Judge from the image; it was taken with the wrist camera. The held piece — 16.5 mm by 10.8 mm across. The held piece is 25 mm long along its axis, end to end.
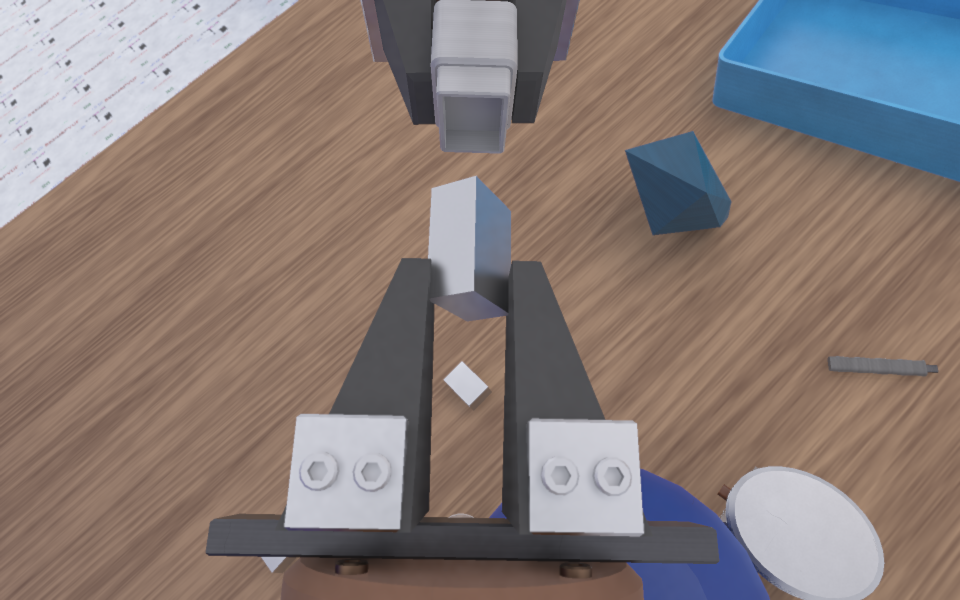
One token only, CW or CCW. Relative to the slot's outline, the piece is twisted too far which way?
CCW
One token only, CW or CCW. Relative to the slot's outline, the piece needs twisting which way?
CW
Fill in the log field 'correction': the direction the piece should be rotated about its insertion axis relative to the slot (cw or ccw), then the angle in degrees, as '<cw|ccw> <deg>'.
cw 30
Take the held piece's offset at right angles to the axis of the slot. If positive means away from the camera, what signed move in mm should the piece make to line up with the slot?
-6.3 mm
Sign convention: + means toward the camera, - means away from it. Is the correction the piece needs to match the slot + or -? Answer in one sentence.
The correction is +.
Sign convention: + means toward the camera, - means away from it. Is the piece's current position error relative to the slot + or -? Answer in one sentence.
The error is -.
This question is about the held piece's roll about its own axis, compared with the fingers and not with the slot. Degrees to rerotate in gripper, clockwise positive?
+30°
